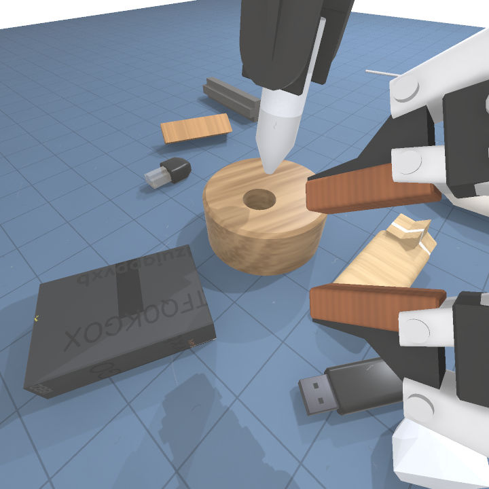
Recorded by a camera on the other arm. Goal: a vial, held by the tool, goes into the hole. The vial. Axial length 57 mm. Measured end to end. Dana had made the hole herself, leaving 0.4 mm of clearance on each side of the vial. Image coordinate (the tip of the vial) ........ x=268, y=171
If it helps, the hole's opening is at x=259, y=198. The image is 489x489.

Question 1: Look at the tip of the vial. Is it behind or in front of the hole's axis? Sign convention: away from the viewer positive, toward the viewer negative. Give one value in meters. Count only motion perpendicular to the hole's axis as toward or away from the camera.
-0.0025
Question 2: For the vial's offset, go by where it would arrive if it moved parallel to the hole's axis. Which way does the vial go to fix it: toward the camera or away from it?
Away from the camera, 2.5 mm.
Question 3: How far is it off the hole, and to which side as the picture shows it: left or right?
3.9 mm to the right
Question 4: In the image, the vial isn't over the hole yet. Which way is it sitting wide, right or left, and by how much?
Right, 3.9 mm
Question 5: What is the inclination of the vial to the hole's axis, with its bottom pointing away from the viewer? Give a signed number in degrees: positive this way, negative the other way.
-2.1
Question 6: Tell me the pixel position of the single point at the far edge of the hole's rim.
x=260, y=188
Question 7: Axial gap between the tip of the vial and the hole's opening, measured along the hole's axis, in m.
0.0185 m
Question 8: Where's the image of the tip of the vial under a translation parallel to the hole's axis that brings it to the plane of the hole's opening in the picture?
x=266, y=202
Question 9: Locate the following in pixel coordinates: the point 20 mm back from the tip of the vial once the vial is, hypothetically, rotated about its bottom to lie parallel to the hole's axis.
x=271, y=129
